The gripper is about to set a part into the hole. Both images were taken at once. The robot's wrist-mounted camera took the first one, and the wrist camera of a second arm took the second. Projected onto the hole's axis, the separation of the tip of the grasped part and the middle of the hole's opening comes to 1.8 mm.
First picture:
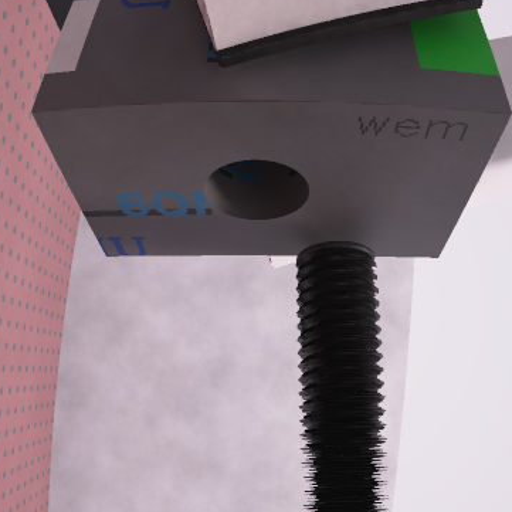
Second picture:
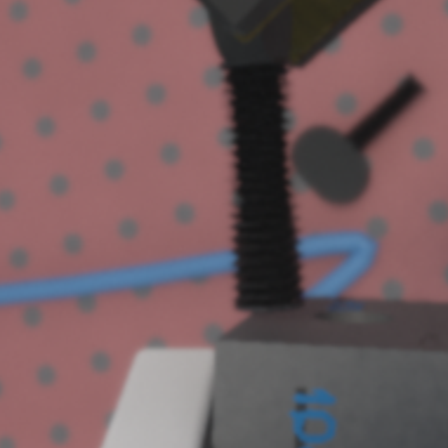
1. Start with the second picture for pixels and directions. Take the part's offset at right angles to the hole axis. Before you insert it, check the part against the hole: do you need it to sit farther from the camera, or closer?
Farther

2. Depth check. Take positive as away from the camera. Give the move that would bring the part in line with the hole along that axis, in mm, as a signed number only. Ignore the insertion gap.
+6

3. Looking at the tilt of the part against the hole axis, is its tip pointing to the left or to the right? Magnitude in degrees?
5° right

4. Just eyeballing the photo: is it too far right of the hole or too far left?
It's too far left.
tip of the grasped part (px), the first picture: [335, 256]
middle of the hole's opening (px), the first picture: [256, 192]
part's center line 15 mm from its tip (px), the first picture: [342, 409]
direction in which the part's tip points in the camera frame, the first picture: [-0.02, -0.95, 0.31]
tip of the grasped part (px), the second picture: [270, 307]
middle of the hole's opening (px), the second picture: [354, 317]
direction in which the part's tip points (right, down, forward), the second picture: [0.05, 1.00, 0.08]
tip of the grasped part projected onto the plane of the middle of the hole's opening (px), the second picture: [269, 323]
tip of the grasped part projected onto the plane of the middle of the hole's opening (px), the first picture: [334, 240]

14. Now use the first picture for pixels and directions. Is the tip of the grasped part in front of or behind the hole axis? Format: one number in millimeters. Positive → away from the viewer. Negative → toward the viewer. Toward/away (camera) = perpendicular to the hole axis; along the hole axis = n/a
+9

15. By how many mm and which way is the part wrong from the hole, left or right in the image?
7 mm right

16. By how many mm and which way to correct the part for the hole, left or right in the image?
7 mm left
